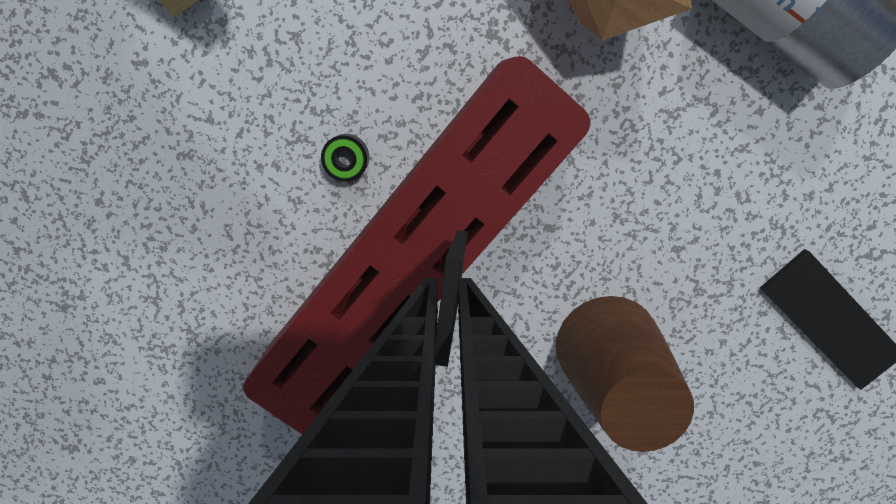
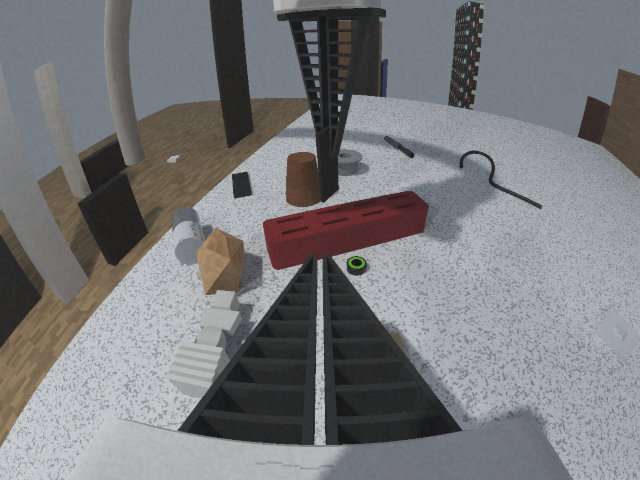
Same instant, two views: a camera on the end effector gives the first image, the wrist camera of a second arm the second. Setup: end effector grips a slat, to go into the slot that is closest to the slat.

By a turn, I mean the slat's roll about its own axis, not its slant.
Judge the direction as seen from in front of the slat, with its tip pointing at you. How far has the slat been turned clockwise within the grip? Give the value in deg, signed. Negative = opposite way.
-7
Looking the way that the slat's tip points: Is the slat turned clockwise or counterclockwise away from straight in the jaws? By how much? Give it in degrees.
7 degrees clockwise
